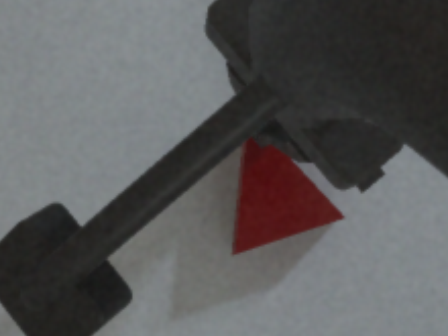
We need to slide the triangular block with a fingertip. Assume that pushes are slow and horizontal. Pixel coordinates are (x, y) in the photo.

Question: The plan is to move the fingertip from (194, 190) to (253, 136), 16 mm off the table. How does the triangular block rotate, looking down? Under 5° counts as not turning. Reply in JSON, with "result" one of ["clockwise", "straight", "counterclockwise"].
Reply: {"result": "clockwise"}
